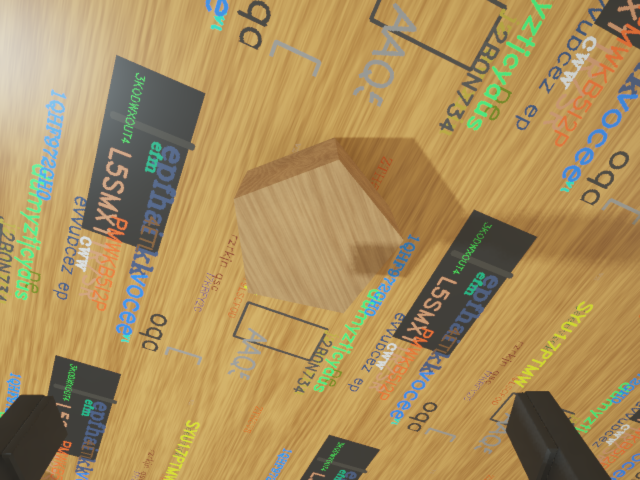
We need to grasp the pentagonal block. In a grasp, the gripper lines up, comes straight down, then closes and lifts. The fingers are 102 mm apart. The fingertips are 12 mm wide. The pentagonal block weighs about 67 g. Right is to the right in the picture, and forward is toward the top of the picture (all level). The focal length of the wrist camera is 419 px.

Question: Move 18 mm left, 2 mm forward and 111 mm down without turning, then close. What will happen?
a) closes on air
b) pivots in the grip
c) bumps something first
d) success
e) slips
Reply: c

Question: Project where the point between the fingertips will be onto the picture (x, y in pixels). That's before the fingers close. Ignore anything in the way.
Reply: [262, 213]
